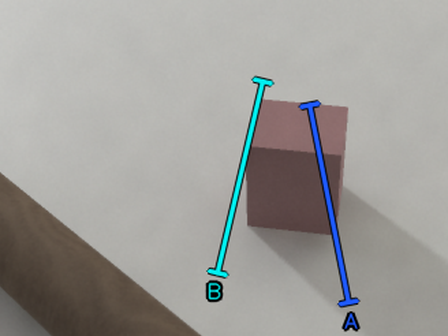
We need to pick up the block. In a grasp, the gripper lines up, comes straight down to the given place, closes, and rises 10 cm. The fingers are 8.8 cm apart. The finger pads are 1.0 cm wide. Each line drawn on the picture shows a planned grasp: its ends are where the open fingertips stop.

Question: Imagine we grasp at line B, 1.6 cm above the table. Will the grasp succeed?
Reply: Yes.
